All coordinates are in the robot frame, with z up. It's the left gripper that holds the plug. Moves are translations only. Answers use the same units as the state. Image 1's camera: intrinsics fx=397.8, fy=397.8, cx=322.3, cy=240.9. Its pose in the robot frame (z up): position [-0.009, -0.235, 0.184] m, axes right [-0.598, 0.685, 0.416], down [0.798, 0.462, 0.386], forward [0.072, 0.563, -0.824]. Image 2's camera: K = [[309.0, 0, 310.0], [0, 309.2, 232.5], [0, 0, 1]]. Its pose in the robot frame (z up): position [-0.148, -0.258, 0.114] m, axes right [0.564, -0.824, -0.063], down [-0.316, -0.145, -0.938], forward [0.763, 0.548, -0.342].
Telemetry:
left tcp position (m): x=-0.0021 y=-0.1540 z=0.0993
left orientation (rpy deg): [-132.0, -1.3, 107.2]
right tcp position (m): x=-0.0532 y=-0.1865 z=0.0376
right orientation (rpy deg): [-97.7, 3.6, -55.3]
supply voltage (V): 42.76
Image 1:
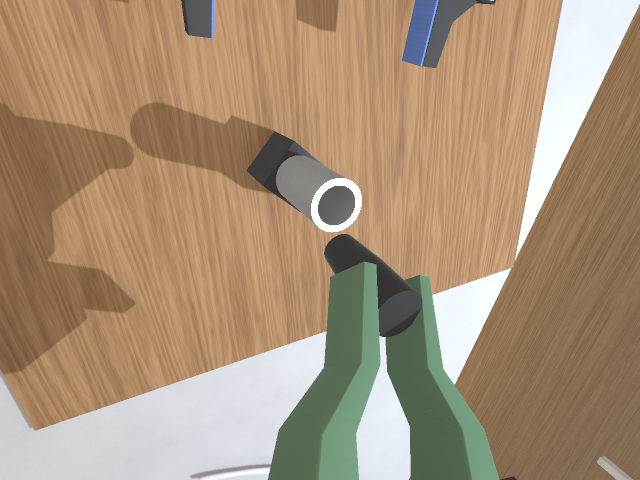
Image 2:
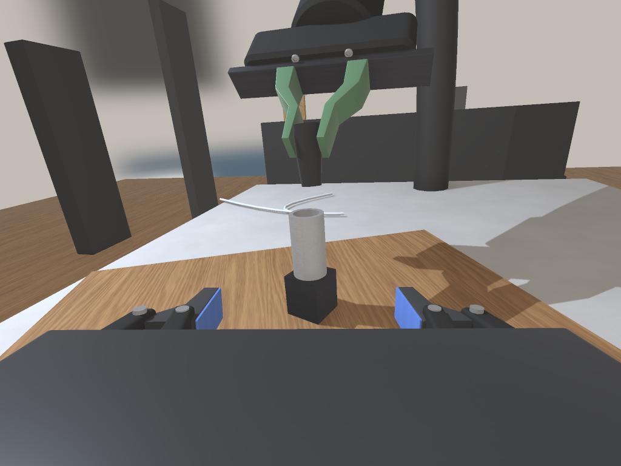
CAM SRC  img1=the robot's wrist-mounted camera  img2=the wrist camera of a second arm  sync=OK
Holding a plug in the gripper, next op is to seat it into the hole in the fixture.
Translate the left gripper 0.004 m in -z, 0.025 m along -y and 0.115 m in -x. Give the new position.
x=-0.1171 y=-0.1790 z=0.0953
